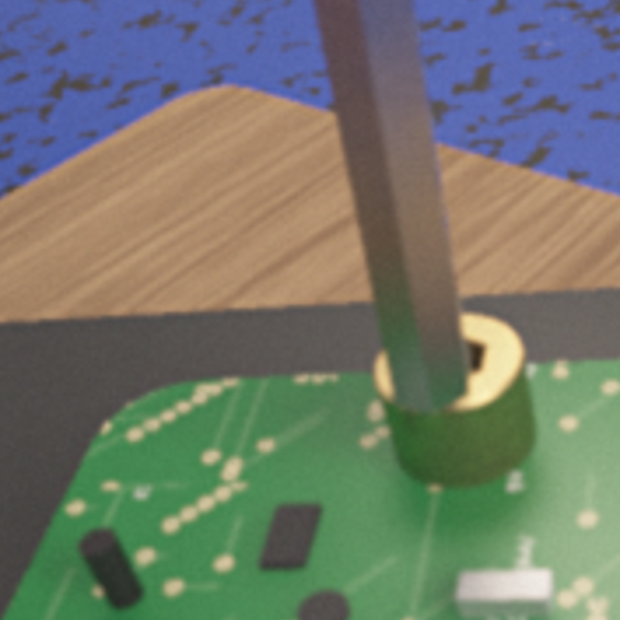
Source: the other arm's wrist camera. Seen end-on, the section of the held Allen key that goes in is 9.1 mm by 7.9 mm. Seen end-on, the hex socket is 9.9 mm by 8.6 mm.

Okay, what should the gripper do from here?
Tilt the held Allen key's tail end 3° left and 4° toward the camera, pivoting on its leading end. Turn it 9° clockwise, as seen from its tail end. Shift the held Allen key 2 mm right and 11 mm away from the camera. Then push it straight in.
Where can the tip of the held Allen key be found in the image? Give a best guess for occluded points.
[433, 391]
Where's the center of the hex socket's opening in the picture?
[448, 359]
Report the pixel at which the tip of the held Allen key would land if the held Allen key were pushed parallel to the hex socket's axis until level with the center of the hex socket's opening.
[441, 423]
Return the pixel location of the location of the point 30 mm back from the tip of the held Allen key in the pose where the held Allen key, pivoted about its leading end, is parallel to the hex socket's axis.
[368, 126]
